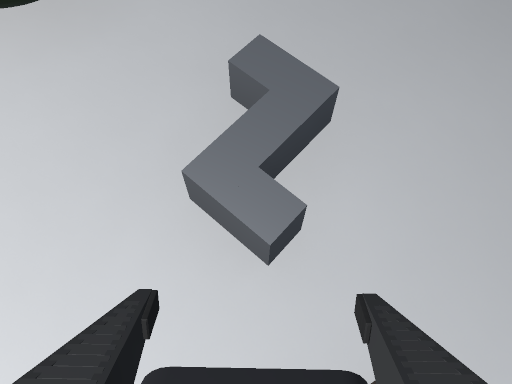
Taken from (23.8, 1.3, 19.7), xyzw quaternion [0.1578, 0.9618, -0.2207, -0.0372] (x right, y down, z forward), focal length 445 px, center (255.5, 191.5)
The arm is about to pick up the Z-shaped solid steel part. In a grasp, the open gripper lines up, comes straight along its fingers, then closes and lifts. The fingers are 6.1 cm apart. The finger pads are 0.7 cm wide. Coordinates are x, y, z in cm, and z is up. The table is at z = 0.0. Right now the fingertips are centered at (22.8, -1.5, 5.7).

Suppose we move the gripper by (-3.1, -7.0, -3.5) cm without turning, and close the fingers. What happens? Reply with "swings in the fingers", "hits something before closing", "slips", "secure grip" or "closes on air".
hits something before closing
